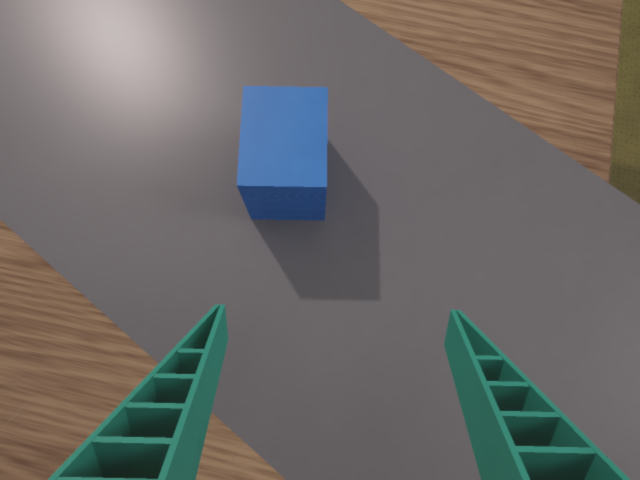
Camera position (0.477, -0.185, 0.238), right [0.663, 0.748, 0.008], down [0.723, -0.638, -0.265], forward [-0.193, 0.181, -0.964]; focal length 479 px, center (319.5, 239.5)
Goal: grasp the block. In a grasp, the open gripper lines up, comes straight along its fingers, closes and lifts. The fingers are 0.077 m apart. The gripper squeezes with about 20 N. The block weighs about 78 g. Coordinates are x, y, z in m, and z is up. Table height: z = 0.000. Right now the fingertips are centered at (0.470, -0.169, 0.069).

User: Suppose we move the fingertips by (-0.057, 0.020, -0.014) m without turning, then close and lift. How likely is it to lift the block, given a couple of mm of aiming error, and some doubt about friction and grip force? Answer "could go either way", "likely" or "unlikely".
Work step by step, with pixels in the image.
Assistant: Open fingertips: (185, 186) and (373, 191)
Their height above the table: 0.055 m
Way in: clear.
Between the pads: nothing. They close 0.008 m short of it.
Answer: unlikely

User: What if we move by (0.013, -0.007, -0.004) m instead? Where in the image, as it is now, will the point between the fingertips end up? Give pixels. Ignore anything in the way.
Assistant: (345, 368)

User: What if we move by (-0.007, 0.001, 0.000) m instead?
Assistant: (327, 308)

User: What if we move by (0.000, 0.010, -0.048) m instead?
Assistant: (348, 319)

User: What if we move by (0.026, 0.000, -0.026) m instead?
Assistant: (378, 380)

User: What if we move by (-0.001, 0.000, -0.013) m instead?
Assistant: (334, 327)

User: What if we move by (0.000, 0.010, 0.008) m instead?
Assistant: (360, 302)

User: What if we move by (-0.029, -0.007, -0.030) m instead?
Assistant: (275, 291)

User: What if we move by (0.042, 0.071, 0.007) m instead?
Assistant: (571, 276)
